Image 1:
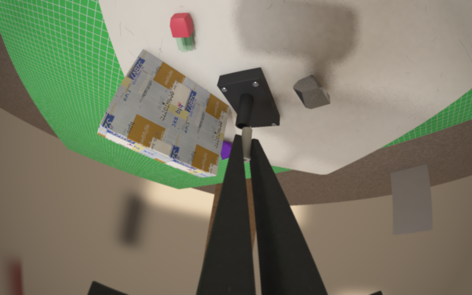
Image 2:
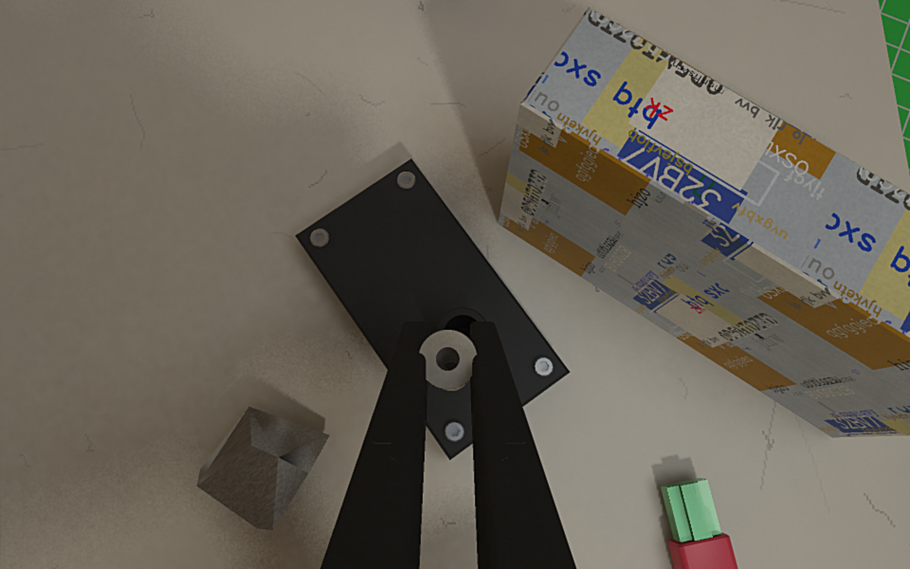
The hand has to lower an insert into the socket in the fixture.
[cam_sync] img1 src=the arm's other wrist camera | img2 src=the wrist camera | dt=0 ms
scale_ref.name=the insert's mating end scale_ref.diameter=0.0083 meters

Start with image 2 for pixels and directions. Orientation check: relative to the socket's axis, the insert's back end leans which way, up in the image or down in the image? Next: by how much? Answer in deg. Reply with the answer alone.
0°

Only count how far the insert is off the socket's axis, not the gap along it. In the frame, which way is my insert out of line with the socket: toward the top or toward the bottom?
bottom

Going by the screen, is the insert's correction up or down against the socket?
The correction is up on the screen.

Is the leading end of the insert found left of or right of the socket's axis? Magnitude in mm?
2.7 mm left

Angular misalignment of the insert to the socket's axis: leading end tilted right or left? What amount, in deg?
1° right
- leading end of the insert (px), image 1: [247, 129]
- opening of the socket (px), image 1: [242, 126]
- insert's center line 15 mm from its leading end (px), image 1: [245, 146]
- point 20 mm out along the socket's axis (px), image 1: [239, 146]
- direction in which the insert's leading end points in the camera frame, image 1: [0.12, -0.91, 0.40]
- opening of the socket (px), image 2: [462, 333]
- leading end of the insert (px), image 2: [451, 372]
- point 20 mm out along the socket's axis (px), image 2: [463, 319]
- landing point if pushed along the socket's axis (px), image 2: [451, 375]
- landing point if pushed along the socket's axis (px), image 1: [248, 121]
